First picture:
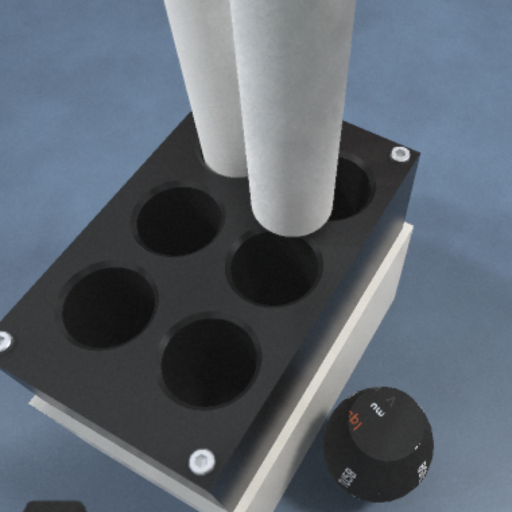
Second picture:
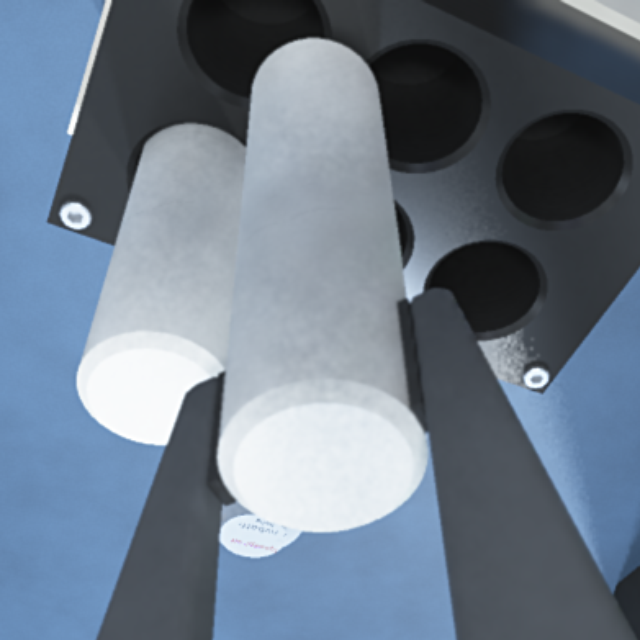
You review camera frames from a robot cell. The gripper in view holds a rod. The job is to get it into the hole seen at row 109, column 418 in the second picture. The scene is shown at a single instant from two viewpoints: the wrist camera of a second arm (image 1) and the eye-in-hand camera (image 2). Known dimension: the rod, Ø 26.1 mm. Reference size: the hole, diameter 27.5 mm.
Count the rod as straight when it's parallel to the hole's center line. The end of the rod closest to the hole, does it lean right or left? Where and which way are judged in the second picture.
It leans left.
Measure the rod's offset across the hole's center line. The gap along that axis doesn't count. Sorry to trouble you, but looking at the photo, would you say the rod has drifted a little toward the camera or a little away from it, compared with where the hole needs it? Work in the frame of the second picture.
toward
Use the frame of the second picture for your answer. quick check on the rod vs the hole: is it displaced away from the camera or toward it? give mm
toward the camera, 4 mm
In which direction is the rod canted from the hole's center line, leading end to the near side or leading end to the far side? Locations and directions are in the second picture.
far side
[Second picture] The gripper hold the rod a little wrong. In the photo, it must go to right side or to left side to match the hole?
Right side
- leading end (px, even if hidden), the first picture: (292, 206)
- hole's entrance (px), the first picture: (274, 264)
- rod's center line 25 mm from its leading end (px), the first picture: (292, 153)
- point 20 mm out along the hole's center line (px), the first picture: (269, 226)
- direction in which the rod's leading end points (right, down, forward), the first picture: [-0.05, 0.40, 0.91]
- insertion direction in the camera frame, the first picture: [-0.01, 0.44, 0.90]
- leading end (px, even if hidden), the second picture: (315, 97)
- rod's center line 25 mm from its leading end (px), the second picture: (316, 153)
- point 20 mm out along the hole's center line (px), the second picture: (424, 157)
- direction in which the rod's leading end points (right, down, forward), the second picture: [-0.08, -0.64, 0.76]
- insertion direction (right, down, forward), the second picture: [-0.05, -0.68, 0.74]
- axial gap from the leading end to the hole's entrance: 2 mm
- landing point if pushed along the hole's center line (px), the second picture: (315, 93)
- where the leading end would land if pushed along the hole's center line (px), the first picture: (292, 209)
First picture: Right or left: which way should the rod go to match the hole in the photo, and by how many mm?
Left, 7 mm
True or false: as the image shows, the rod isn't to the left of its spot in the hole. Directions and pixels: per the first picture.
True
